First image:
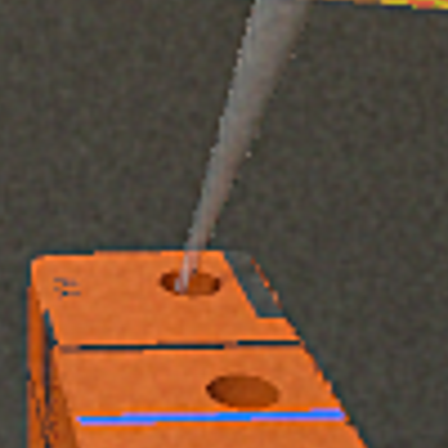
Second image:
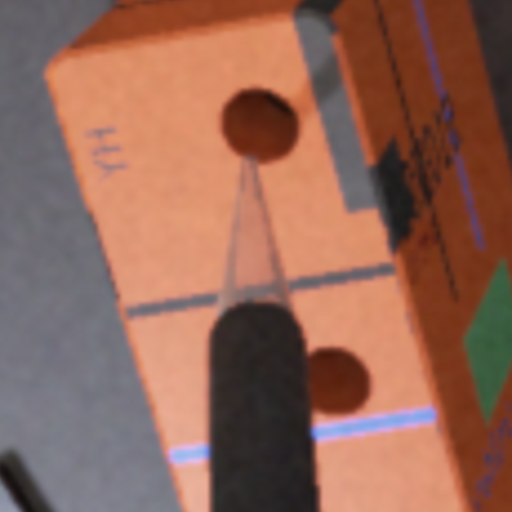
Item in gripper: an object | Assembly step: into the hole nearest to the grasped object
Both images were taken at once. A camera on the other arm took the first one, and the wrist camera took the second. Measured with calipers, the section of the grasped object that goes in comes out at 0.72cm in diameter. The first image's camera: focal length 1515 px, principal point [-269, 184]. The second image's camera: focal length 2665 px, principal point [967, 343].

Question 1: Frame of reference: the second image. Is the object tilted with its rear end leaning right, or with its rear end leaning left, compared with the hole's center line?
right
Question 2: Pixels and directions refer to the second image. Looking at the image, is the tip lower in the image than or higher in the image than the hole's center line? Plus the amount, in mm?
lower, 4 mm
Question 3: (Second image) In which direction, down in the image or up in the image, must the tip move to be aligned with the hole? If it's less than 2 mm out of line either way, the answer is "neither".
up
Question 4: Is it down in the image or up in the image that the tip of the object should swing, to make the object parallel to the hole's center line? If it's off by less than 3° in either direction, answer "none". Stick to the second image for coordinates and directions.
none
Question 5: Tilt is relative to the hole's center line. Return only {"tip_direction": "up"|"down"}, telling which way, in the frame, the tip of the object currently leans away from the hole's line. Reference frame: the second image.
{"tip_direction": "up"}
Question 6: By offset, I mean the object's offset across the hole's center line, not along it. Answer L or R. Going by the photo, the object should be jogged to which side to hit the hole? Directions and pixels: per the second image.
R
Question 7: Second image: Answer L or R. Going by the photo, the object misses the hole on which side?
L
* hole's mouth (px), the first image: [190, 283]
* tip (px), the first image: [180, 291]
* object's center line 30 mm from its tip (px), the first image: [258, 76]
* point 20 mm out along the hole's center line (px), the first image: [197, 137]
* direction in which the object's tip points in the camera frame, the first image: [-0.17, 0.88, 0.45]
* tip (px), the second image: [248, 161]
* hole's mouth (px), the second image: [260, 125]
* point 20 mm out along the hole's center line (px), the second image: [206, 191]
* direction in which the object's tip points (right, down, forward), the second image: [-0.25, -0.39, 0.88]
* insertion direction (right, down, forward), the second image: [0.00, -0.38, 0.93]
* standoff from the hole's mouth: 1 mm
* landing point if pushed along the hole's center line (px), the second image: [250, 160]
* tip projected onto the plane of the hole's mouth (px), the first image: [180, 294]
